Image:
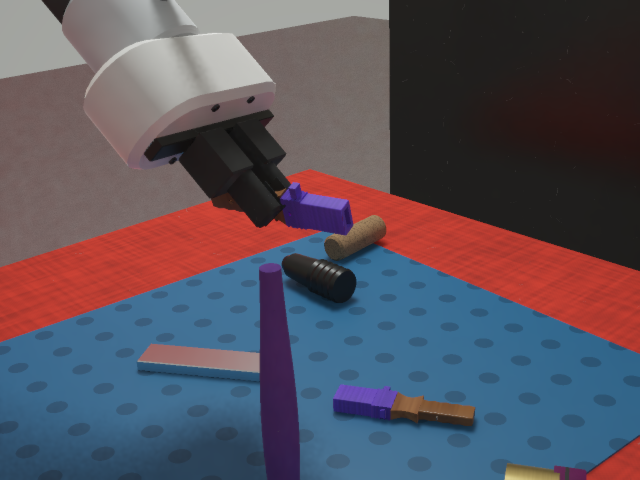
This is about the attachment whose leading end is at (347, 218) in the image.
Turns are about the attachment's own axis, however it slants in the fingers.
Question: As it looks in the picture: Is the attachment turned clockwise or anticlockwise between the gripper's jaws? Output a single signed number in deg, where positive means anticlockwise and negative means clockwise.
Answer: 23
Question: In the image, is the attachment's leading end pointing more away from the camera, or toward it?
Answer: toward
